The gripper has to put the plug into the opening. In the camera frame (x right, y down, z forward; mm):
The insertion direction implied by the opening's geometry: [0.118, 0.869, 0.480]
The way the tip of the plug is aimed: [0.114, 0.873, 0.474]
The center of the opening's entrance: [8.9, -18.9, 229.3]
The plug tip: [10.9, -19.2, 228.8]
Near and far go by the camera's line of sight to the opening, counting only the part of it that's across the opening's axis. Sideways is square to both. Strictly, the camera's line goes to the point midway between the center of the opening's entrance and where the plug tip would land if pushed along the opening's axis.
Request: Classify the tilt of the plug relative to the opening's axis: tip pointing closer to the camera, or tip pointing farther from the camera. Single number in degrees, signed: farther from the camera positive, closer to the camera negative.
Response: 0
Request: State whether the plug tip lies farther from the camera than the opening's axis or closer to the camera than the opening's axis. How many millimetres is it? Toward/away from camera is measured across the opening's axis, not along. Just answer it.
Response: 0 mm
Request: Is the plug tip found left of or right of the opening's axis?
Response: right
